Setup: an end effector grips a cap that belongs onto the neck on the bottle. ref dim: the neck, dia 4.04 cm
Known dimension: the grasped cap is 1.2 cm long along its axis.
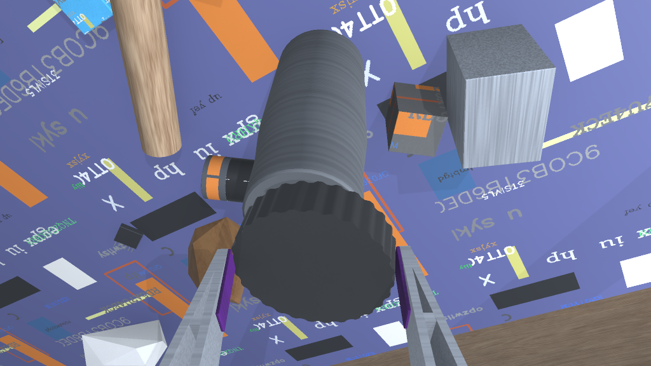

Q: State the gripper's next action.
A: Swing the cap's back end 6° to the right and 2° further from the camera, pivoting on its leading end. Shift the cap 5.6 mm to the left and 3.1 mm further from the camera. Then guide it straight on.
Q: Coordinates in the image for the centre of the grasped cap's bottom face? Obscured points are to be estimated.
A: (318, 242)
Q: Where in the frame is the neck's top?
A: (303, 218)
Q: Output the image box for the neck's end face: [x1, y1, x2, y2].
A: [244, 172, 361, 256]
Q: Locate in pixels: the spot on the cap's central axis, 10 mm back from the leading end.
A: (312, 267)
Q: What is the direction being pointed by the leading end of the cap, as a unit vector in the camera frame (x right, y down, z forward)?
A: [0.16, -0.60, 0.79]
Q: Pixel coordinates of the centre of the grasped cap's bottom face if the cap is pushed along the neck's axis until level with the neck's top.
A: (320, 213)
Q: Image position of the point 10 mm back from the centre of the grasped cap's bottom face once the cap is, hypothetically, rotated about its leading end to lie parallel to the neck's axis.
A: (316, 268)
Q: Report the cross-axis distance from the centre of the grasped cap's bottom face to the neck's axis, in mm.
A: 6.4
